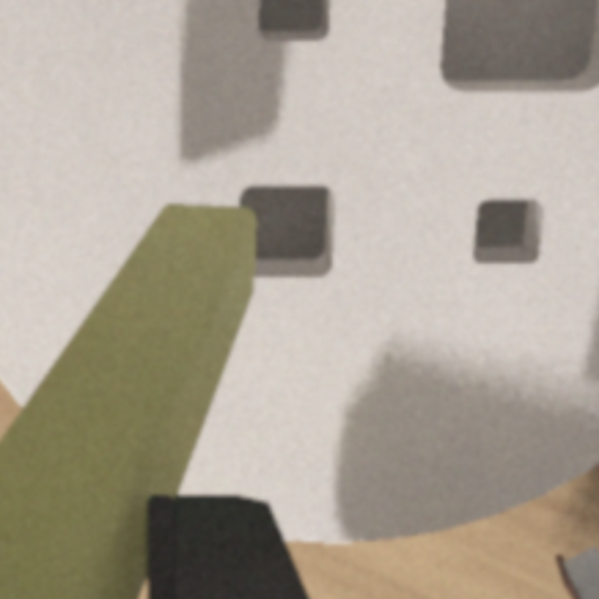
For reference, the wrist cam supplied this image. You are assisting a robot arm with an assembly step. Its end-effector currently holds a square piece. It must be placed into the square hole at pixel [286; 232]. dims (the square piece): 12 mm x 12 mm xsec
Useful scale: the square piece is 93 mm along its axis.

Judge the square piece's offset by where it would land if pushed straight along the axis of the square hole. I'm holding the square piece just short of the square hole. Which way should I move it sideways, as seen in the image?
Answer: Right.
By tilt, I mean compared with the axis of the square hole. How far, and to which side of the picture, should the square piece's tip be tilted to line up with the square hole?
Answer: 10.6° to the left
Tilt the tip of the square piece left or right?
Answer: Left
